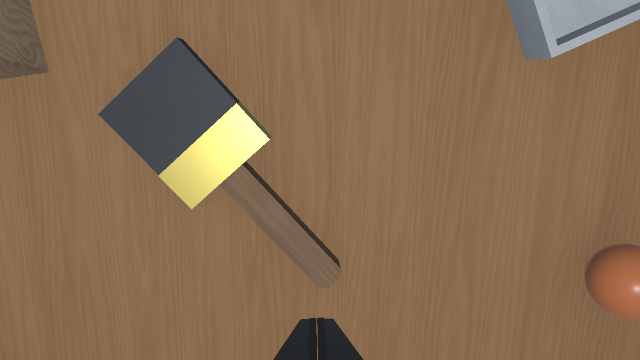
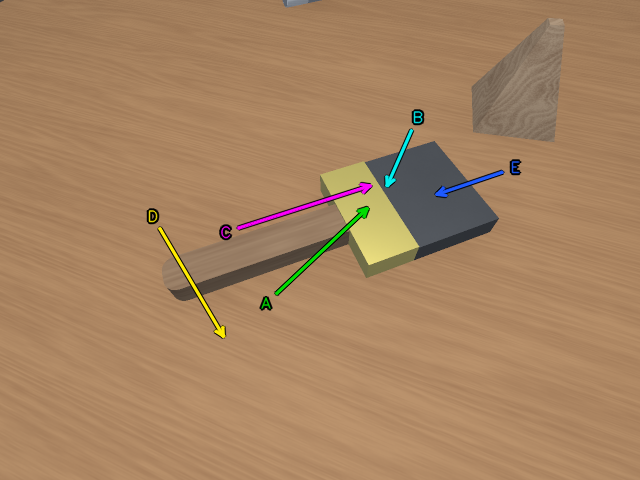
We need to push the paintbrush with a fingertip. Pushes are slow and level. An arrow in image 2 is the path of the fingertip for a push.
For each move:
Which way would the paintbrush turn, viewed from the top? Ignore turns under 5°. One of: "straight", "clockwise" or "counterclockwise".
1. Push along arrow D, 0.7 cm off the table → counterclockwise
